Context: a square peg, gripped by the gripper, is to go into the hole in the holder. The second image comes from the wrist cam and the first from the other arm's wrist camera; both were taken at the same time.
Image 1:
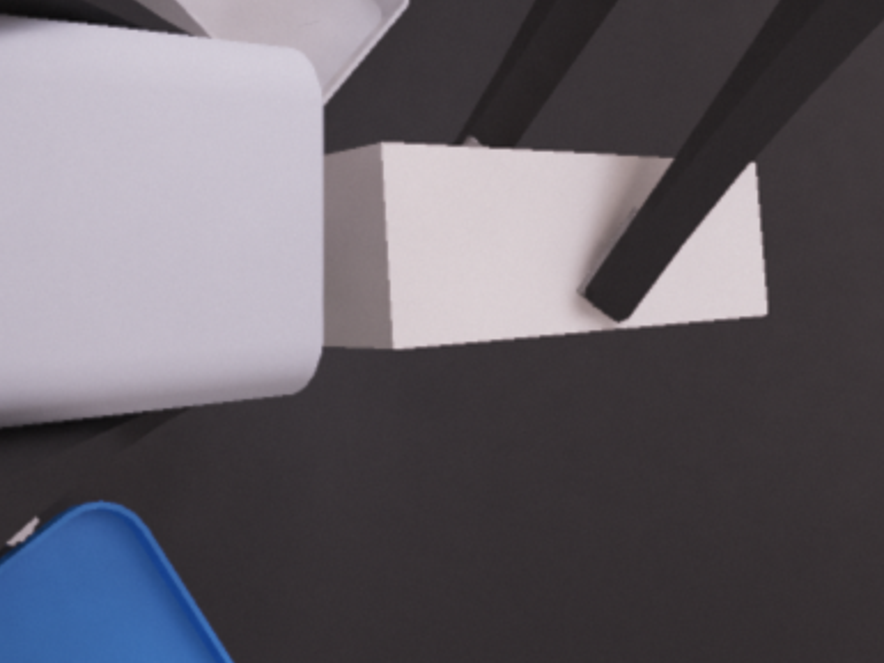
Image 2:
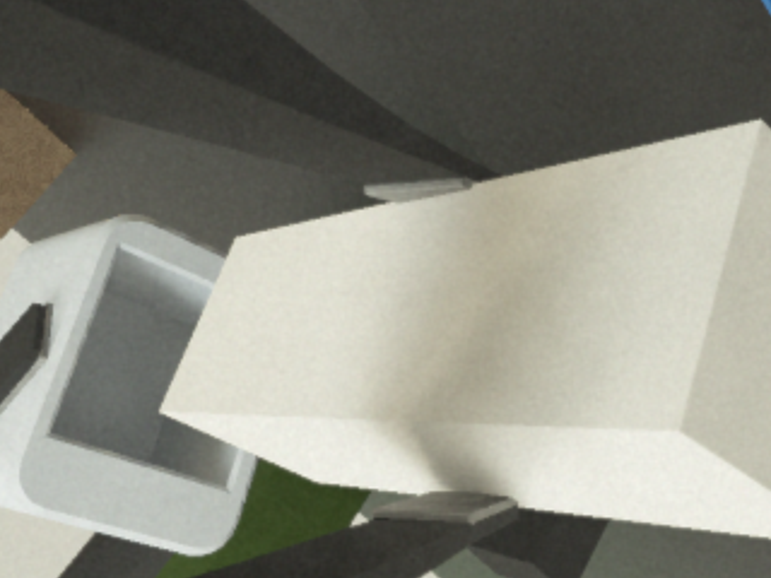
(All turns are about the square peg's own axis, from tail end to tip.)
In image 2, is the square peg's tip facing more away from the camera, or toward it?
away
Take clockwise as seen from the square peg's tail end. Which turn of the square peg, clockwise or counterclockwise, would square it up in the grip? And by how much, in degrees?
26° counterclockwise
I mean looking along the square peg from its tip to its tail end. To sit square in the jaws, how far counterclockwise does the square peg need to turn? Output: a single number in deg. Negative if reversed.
-26
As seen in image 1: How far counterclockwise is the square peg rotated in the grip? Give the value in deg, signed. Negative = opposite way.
26
